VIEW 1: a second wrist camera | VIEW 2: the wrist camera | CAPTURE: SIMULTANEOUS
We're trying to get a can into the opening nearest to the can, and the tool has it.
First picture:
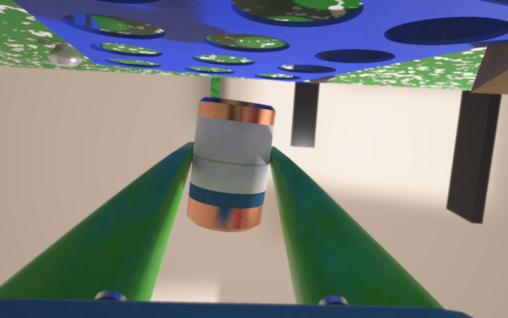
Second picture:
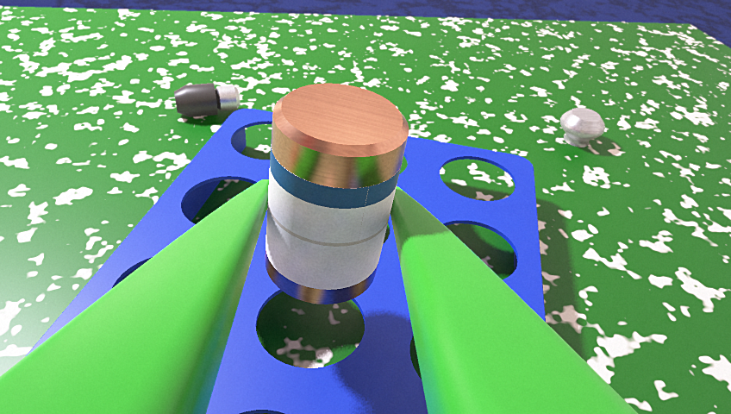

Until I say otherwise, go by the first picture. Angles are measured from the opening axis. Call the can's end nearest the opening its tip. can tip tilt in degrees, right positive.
4

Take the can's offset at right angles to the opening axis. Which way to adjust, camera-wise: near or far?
Near.

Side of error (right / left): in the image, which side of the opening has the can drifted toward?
Left

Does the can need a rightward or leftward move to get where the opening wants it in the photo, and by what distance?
Rightward, 2.6 mm

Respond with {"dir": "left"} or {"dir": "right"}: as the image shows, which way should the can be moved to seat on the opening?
{"dir": "right"}
